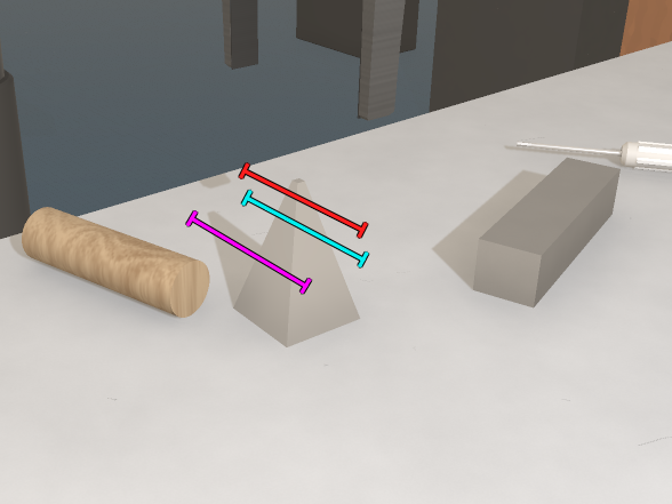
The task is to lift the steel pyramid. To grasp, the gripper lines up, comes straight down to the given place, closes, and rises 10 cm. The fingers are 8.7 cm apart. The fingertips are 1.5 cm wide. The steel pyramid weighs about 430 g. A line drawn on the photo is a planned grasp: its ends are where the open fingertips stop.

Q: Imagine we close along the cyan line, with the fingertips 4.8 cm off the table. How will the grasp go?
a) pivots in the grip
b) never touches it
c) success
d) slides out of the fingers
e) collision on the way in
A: c
